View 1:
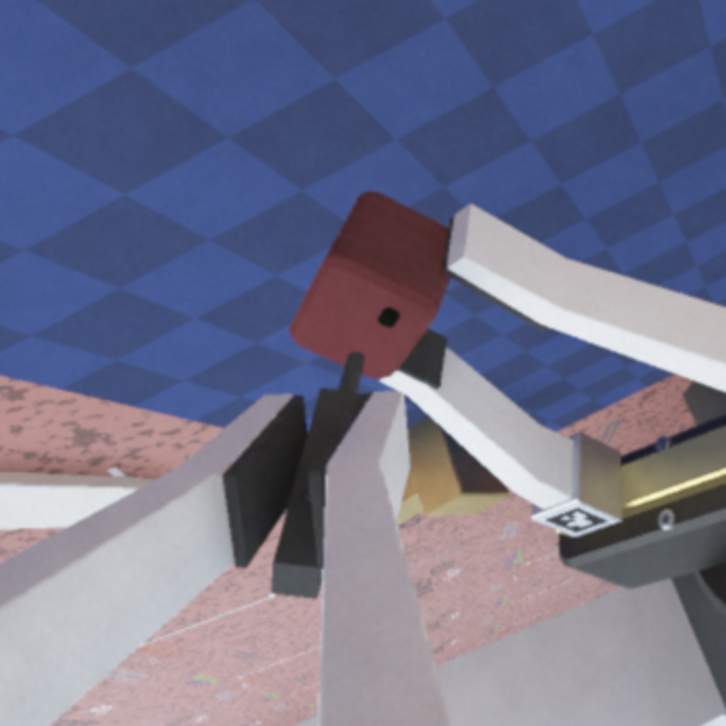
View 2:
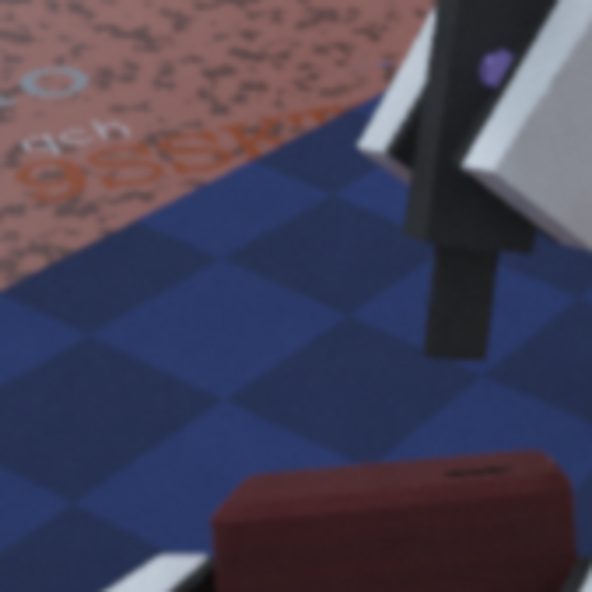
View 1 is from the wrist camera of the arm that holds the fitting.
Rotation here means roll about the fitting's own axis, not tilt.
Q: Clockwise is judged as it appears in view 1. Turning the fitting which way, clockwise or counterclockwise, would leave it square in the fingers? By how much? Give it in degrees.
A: 16.8° counterclockwise
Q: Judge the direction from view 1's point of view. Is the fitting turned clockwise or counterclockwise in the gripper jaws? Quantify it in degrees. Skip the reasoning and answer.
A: 16.8° clockwise
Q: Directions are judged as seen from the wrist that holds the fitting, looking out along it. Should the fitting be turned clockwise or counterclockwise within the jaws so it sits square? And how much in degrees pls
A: 16.8° counterclockwise
